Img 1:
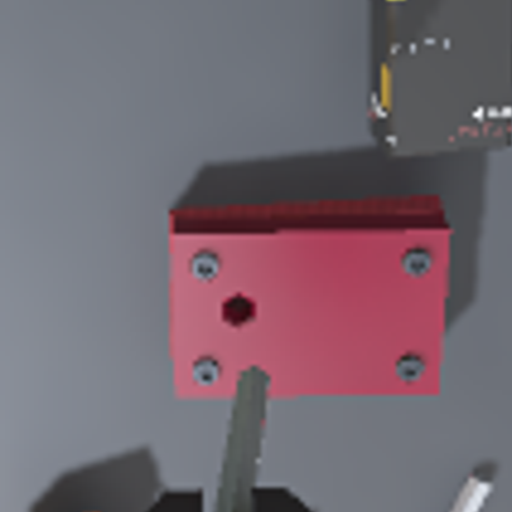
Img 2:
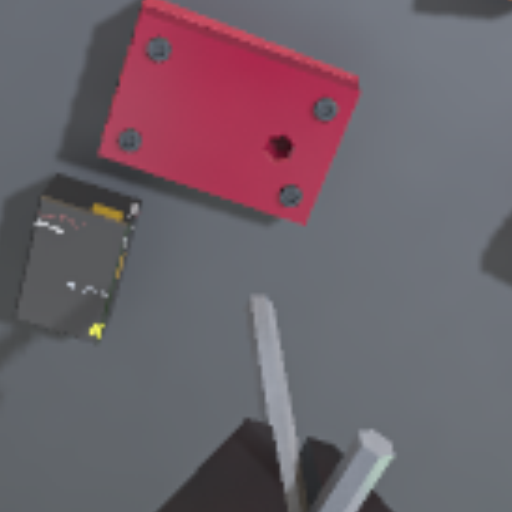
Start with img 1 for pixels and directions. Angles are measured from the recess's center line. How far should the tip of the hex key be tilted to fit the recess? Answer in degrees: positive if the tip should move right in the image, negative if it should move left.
-6.0°
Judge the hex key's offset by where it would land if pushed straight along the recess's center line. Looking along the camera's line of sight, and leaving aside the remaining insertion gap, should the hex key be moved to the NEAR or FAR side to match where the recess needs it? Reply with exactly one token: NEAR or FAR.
FAR
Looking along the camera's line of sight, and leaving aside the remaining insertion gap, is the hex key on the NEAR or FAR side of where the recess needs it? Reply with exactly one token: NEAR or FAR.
NEAR
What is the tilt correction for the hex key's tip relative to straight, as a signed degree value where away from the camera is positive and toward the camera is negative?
-4.1°
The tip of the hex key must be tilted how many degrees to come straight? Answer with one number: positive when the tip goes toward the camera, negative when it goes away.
+4.1°
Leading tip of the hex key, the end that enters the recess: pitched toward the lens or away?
Away
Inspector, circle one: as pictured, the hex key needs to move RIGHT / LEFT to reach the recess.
Left
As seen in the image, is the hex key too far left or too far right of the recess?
Too far right
